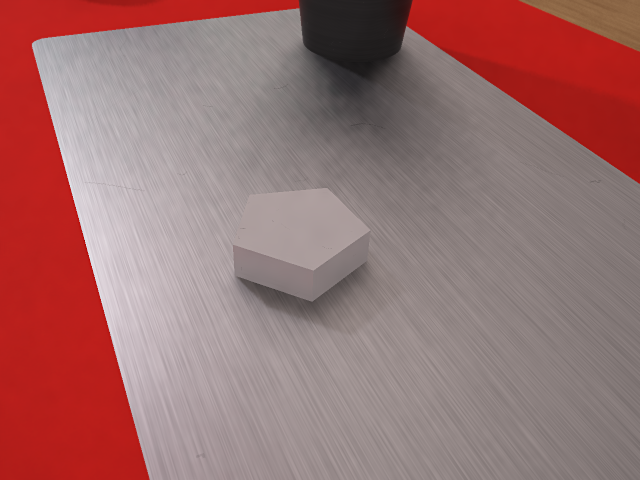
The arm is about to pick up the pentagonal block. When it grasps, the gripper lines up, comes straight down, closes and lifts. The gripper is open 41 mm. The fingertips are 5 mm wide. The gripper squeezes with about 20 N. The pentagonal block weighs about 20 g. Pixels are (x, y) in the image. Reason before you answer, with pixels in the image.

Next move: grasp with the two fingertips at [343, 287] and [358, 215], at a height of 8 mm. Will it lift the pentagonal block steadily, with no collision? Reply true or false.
Way in: clear.
The fingers overlap it by 6 mm from their tips.
They meet a corner or a slope.
That's too steep for friction to hold.
Answer: false
